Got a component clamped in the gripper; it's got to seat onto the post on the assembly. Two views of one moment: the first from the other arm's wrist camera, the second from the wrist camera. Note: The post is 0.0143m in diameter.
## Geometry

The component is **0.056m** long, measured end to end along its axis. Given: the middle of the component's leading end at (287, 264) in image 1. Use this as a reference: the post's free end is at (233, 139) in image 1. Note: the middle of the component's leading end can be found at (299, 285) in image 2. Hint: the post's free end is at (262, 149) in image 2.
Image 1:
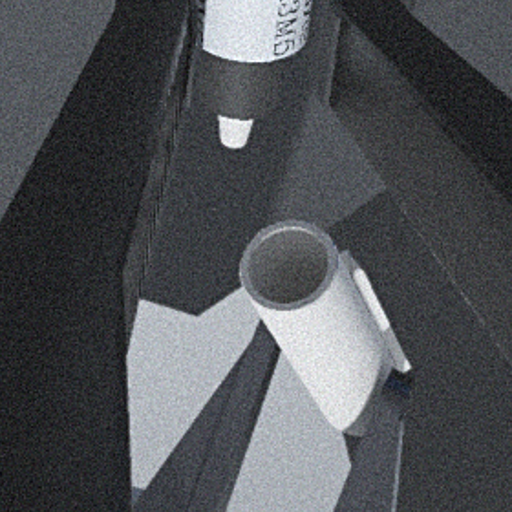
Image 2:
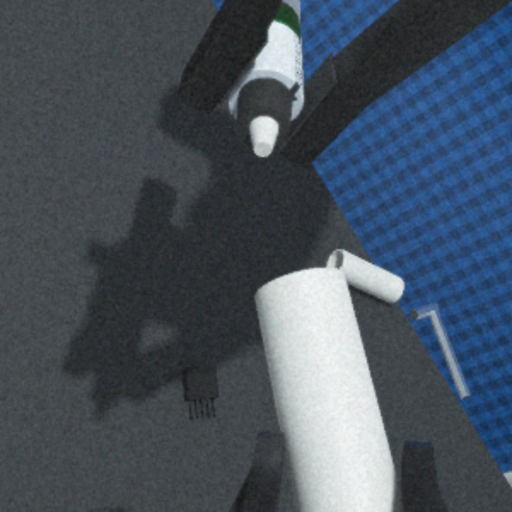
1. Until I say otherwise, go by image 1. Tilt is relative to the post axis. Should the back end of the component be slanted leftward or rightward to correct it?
It should be slanted leftward.

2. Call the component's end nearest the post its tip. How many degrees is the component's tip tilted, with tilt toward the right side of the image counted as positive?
-21.0°

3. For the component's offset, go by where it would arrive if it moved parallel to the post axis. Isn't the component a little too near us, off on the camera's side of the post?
No

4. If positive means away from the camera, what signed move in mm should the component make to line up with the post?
-7.9 mm

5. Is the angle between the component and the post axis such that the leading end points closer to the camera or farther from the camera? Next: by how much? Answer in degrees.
closer, 21.2°

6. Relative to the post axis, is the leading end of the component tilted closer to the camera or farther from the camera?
closer

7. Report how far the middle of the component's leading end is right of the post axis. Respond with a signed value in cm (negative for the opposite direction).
1.21

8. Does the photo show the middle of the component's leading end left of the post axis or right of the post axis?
right
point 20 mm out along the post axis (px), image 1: (223, 232)
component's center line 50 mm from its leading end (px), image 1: (354, 379)
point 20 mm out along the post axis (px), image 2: (260, 204)
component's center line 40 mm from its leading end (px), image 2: (347, 497)
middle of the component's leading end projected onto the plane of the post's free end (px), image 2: (297, 188)
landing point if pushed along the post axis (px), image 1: (307, 124)
